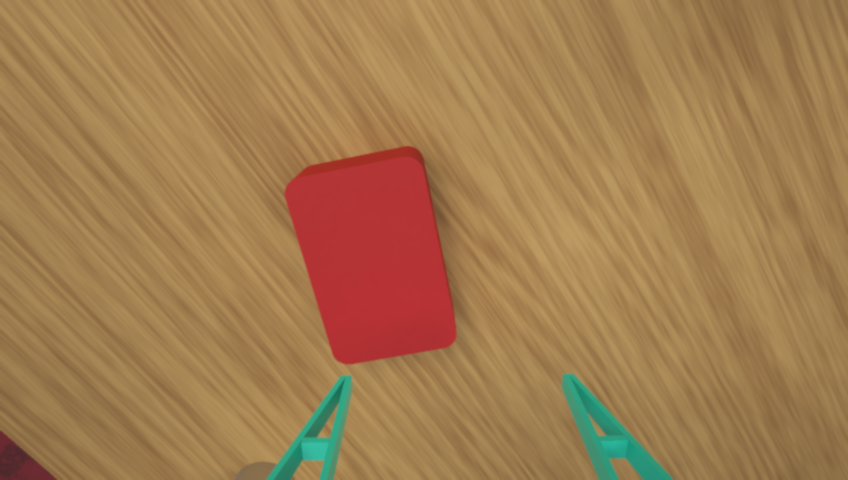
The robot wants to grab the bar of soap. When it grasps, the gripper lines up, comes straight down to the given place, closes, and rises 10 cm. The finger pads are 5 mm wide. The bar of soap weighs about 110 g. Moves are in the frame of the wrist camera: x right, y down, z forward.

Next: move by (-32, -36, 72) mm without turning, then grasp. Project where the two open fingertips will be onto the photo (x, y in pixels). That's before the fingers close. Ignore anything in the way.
(306, 262) and (452, 261)

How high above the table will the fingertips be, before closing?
7 mm

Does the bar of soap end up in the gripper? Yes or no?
Yes
